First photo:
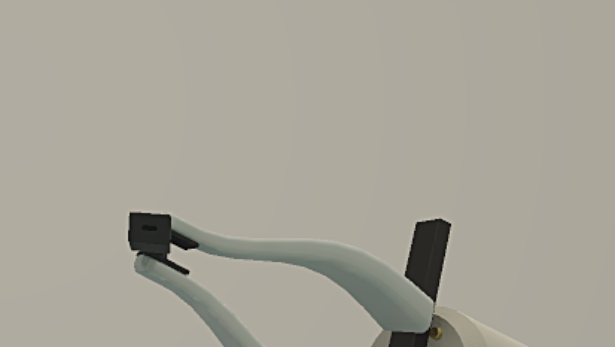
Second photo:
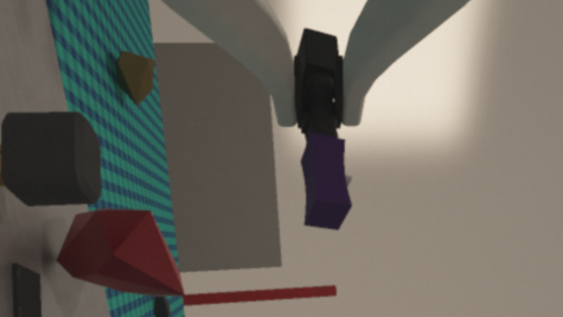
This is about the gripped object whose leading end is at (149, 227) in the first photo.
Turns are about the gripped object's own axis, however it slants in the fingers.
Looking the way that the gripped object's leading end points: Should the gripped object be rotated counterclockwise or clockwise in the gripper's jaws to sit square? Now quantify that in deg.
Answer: counterclockwise, 18°
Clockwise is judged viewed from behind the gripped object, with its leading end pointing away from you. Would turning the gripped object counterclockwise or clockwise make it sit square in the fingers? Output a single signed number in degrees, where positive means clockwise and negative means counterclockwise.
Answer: -18
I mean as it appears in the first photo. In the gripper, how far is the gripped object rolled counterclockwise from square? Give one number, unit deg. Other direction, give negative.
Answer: 18
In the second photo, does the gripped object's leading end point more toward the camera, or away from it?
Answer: away
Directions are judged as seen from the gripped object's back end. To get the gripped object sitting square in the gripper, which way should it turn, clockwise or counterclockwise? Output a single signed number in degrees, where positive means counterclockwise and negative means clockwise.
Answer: 18
